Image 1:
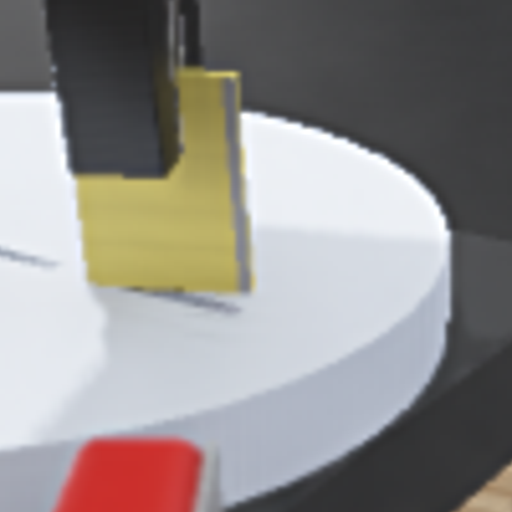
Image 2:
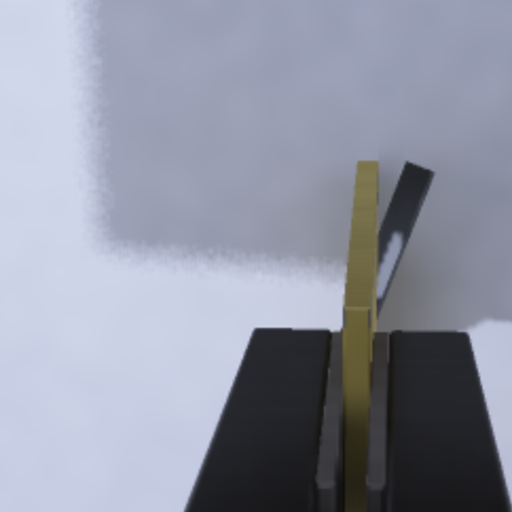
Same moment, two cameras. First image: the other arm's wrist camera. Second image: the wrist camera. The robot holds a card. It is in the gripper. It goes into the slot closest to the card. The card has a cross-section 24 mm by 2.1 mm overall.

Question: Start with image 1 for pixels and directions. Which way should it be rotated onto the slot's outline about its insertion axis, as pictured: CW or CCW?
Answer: CW
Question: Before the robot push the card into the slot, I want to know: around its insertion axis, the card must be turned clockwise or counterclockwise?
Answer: Clockwise
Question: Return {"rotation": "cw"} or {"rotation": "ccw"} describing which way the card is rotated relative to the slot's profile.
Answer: {"rotation": "ccw"}
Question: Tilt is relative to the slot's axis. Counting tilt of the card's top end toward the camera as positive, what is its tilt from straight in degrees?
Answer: 6°
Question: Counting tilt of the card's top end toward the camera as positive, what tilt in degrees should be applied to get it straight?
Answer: -6°
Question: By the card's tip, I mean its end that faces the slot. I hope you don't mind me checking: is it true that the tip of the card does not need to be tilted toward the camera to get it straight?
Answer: No
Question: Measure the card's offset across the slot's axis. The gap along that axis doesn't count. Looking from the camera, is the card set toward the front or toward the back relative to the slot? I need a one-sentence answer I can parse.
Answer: It is set toward the back.
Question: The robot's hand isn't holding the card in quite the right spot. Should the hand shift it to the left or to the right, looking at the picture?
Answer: It should shift it to the left.
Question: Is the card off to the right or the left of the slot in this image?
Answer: The right
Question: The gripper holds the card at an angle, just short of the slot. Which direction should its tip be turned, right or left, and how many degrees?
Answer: Left, 4 degrees
